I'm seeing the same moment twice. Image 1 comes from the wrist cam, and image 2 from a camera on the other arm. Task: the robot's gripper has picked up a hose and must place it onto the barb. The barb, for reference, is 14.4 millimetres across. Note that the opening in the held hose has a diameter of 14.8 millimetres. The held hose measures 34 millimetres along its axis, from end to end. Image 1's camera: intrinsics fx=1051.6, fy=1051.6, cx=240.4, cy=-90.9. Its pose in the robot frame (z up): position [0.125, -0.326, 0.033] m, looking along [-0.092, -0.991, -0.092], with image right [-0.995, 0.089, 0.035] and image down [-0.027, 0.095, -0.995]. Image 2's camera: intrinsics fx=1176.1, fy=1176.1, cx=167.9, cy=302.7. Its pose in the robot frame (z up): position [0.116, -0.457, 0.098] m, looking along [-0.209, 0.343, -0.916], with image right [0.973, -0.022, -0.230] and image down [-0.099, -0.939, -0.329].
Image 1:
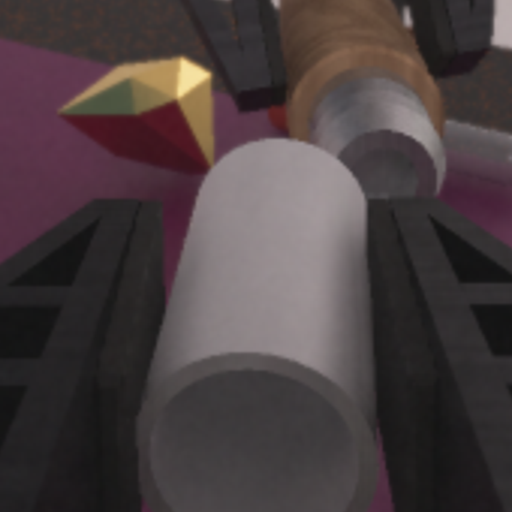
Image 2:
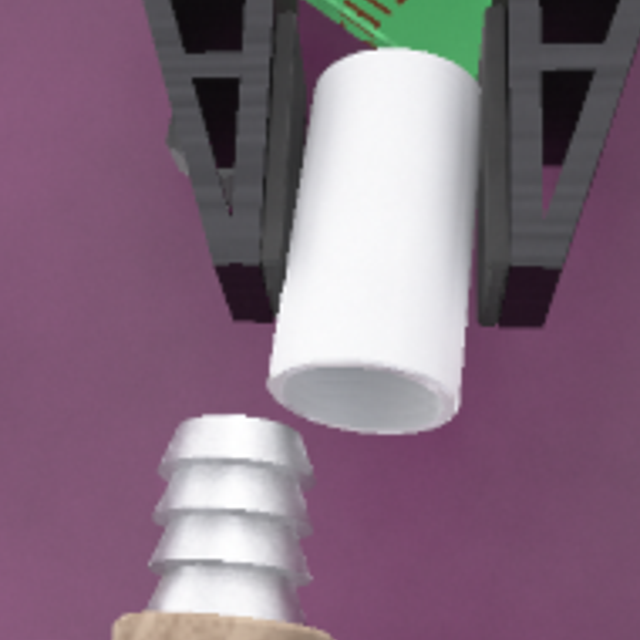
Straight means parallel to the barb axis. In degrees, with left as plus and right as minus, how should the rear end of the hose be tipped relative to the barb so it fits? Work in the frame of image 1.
-5°

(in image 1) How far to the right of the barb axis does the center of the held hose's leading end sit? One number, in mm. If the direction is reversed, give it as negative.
-11.0

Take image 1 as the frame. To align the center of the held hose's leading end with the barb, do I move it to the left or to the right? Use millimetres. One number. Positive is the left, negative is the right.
-11.0

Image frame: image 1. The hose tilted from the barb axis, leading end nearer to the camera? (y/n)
Yes

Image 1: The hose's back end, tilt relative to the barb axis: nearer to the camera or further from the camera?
Further
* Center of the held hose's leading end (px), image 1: [281, 217]
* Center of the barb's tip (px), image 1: [383, 180]
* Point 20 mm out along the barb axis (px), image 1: [410, 274]
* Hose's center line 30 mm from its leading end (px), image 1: [257, 425]
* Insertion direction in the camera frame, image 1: [0.02, -0.15, 0.99]
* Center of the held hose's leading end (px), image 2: [361, 399]
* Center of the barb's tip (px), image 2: [239, 433]
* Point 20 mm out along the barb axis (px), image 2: [253, 235]
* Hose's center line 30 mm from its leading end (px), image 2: [394, 131]
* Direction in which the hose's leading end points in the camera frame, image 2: [-0.18, 0.89, -0.42]
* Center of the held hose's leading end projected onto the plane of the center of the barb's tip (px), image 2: [359, 444]
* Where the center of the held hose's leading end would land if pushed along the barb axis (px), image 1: [280, 199]
